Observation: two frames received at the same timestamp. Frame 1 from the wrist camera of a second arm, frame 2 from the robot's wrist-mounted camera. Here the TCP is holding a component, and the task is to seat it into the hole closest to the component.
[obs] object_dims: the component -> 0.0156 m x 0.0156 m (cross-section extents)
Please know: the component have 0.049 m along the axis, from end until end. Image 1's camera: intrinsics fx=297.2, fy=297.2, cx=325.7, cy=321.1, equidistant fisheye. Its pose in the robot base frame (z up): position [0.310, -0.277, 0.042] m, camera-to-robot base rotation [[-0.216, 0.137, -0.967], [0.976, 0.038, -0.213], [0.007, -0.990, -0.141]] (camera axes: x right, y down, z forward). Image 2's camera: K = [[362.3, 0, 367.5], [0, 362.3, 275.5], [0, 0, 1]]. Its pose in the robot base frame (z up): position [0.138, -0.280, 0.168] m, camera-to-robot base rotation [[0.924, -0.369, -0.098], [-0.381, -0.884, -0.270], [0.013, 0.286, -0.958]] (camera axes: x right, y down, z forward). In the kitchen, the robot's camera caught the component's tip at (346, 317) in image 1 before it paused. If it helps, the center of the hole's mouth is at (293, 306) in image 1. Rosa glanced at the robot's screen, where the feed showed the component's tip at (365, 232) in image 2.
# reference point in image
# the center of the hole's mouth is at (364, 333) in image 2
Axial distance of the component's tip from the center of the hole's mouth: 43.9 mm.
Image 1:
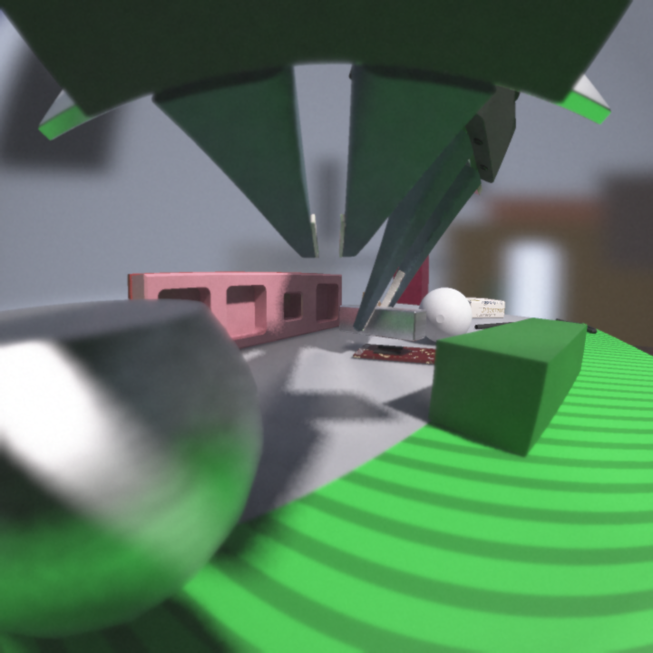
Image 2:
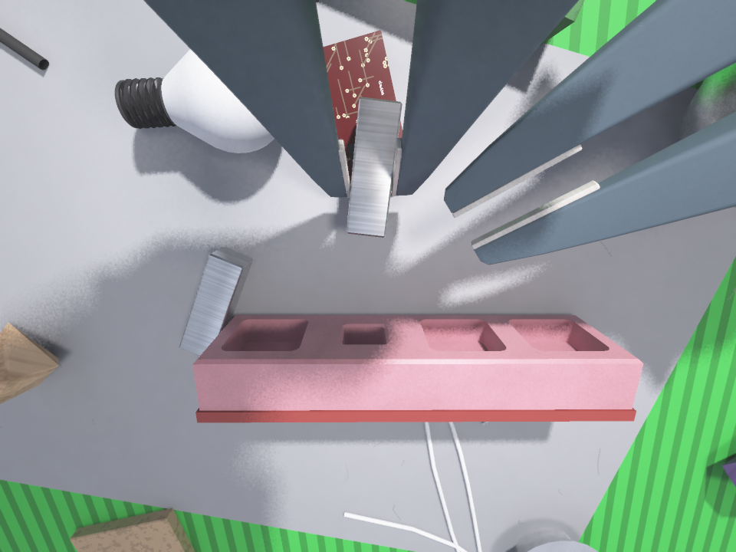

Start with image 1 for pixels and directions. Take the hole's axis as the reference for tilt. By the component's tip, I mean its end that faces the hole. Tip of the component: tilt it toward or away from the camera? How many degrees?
Toward, 6°

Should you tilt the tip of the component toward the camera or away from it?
toward

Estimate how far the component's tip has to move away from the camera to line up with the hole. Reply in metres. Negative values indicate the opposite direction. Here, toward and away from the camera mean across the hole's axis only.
-0.0001

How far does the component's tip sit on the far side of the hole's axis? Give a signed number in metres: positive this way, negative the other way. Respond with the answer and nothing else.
0.0001

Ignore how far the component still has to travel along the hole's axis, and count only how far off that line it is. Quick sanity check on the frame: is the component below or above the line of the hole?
Below
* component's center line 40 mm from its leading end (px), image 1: (405, 323)
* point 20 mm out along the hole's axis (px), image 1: (316, 307)
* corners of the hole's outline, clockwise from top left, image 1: (284, 293), (302, 292), (302, 318), (284, 320)
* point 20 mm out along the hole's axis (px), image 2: (364, 290)
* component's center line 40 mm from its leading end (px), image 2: (377, 129)
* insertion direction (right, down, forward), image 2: [-0.01, 0.96, 0.29]
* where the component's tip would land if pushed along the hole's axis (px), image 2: (365, 329)
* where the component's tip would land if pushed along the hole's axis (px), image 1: (293, 312)
